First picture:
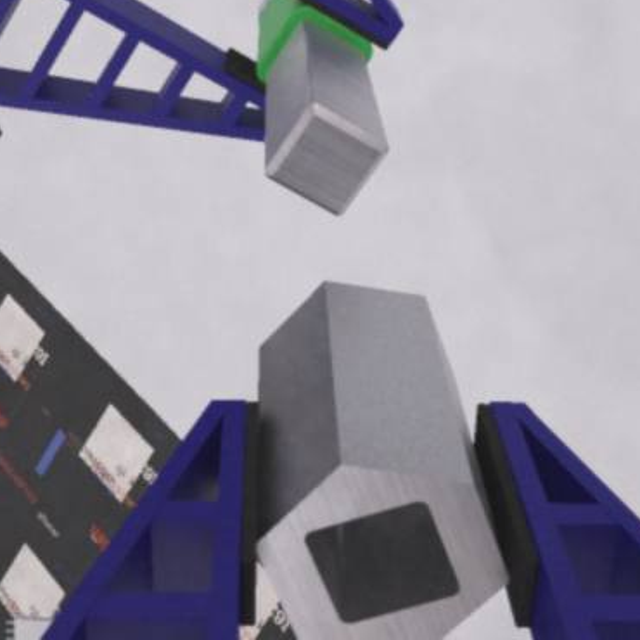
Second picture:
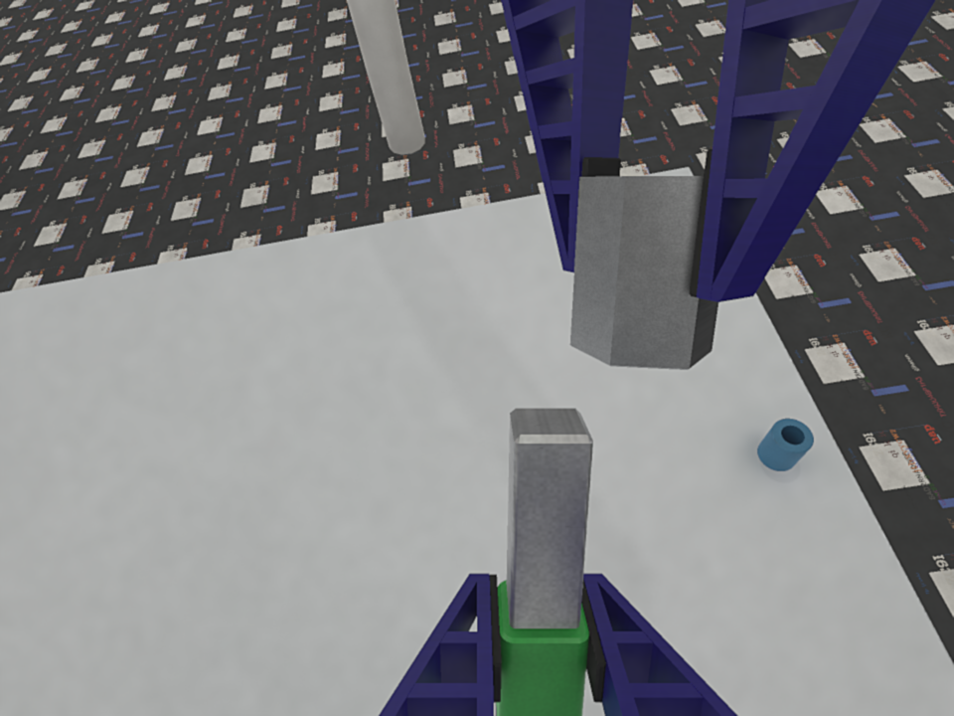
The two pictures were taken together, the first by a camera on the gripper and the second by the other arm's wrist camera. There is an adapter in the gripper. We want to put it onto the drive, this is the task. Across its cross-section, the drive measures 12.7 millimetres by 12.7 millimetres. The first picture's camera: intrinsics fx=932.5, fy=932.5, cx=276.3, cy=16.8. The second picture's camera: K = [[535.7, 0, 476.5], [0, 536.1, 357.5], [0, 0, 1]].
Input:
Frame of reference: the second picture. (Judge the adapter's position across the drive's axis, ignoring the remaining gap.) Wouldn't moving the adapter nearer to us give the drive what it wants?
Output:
Yes
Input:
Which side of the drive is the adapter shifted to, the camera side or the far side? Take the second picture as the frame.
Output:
The far side, 21 mm.
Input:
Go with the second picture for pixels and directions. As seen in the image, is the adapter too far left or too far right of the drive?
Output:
Too far right
